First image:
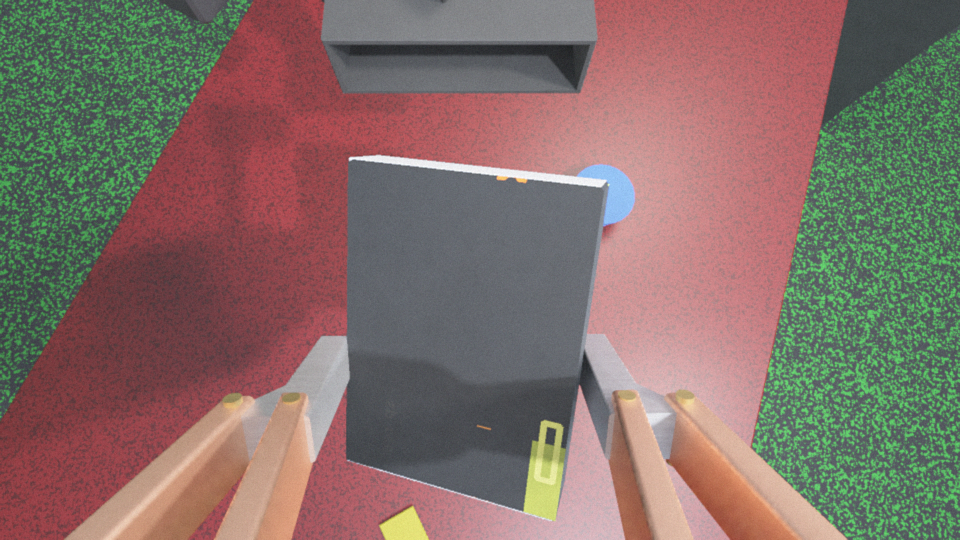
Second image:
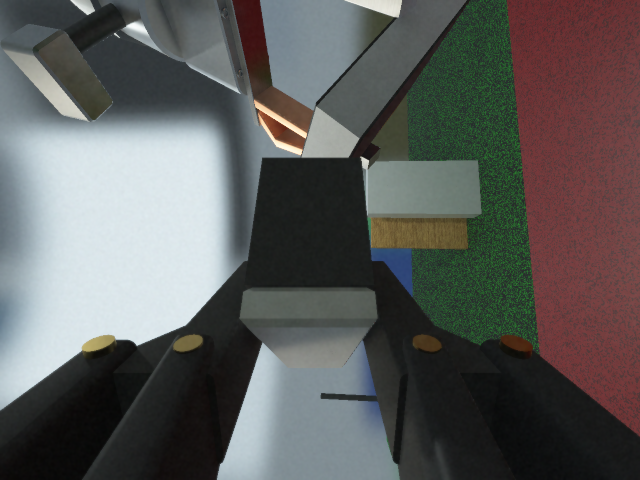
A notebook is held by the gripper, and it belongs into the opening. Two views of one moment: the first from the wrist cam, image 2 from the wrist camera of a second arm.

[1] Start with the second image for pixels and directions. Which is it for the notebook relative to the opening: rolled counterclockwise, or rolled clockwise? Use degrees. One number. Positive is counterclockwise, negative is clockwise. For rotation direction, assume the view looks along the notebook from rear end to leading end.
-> 16.9

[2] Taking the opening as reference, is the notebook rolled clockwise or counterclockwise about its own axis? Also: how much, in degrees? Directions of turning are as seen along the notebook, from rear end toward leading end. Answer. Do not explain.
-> counterclockwise, 16.9°

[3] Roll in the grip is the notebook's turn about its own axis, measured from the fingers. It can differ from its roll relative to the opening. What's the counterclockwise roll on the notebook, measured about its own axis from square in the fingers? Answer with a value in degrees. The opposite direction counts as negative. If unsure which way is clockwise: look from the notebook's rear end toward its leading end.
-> 18.3

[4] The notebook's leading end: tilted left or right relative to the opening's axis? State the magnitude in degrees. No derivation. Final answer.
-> left, 33.0°

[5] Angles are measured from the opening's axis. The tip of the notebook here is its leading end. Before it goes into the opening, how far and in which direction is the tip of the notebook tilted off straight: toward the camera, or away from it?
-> 6.5° away from the camera

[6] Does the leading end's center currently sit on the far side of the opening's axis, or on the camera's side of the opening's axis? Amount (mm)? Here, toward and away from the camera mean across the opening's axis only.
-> far side, 5 mm

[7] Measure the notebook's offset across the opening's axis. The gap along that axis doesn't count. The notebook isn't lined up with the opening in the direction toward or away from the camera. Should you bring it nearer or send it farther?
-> Nearer
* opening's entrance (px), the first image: [460, 69]
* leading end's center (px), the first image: [478, 169]
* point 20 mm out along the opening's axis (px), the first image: [460, 125]
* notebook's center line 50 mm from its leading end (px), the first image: [465, 327]
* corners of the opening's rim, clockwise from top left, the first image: [328, 44], [590, 44], [576, 90], [346, 91]
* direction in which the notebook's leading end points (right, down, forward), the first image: [0.08, -0.96, -0.28]
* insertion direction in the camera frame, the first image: [-0.01, -0.96, 0.29]
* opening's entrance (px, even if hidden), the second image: [314, 235]
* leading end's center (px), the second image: [315, 175]
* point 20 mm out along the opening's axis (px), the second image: [314, 194]
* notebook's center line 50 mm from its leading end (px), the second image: [368, 109]
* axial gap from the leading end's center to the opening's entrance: 35 mm
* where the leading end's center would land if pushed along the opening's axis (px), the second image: [314, 242]
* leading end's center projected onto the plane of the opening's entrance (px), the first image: [477, 68]

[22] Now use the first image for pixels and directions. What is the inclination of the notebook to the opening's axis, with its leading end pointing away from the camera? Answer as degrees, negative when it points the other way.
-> -33.3

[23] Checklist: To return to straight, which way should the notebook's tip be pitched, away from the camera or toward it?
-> The tip should be pitched 33.3° away from the camera.

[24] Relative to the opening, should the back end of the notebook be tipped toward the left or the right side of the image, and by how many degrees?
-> Toward the right side, 4.4 degrees

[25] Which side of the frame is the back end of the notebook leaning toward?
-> Left
